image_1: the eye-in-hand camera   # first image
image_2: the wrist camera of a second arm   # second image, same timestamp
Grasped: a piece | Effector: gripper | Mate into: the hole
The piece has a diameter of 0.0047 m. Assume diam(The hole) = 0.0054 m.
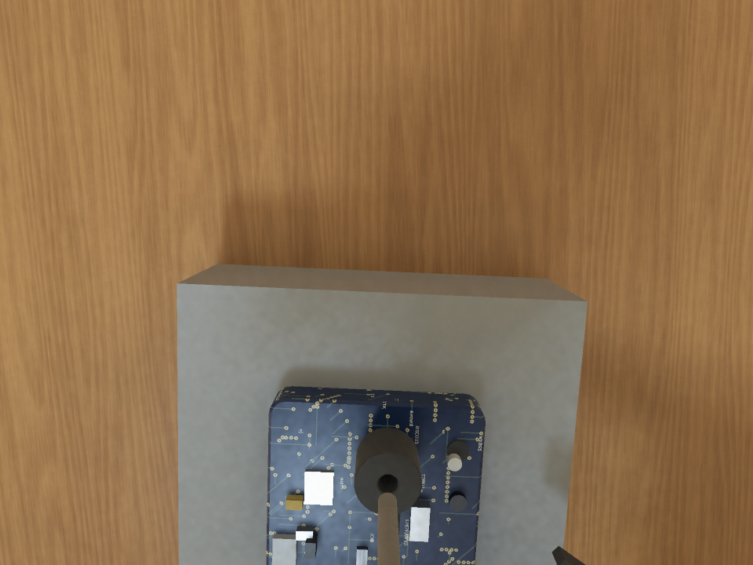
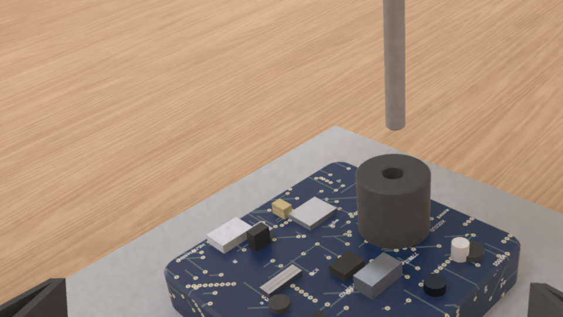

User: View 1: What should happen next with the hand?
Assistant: Move the piece 1.8 mm away from the camera. Then slide it straight in.
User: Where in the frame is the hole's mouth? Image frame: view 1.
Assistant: (388, 484)
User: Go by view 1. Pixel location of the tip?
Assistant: (387, 500)
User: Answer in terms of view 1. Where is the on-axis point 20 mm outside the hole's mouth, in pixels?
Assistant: (389, 525)
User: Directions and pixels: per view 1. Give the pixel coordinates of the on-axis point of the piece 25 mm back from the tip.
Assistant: (388, 561)
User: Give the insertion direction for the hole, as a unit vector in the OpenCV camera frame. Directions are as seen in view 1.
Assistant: [0.00, -0.16, 0.99]
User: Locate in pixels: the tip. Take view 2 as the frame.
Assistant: (395, 126)
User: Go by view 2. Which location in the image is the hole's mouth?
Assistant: (392, 172)
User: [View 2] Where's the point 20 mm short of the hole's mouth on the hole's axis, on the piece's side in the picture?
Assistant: (391, 99)
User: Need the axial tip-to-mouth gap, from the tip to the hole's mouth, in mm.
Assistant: 11.8 mm
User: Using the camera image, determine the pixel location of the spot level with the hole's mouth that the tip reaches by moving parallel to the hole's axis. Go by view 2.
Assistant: (396, 168)
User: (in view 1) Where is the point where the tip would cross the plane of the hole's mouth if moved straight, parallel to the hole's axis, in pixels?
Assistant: (386, 478)
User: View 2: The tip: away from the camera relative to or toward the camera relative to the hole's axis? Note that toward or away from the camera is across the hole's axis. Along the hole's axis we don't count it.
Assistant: Away
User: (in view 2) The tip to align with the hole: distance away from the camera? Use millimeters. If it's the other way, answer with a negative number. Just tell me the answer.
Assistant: -1.7
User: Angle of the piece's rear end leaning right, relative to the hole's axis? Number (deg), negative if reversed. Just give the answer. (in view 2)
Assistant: 0
